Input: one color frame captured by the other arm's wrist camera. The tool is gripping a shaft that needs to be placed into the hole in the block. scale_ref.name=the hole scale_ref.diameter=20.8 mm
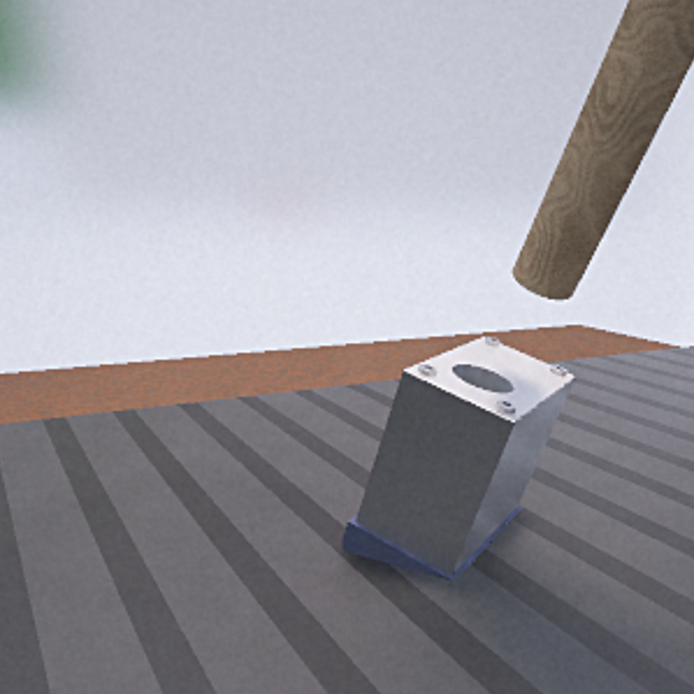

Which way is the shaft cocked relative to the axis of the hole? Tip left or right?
Left

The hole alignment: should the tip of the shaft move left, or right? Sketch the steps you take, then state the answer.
Tip at (543, 281), hole at (482, 378)
Gap along the axis ≈ 31.8 mm
Pushed straight in, it lands at (506, 374)
Its miss has a component of 20.4 px right
Scale that way ≈ 3.08 px/mm
Offset = 20.4 / 3.08 = 6.6 mm
Answer: Left

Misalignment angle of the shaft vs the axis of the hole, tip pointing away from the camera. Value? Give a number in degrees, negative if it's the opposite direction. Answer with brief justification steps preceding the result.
If it were straight, the shaft would be seen about 80° from end-on
It's seen about 65° from end-on
Its back end leans 80 - 65 = 15° towards the camera, so its tip points away from the camera
Answer: 15
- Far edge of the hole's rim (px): (486, 369)
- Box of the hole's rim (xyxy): [451, 364, 513, 393]
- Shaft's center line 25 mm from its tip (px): (579, 204)
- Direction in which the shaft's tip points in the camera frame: [-0.24, 0.66, 0.71]
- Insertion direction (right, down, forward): [-0.26, 0.82, 0.50]
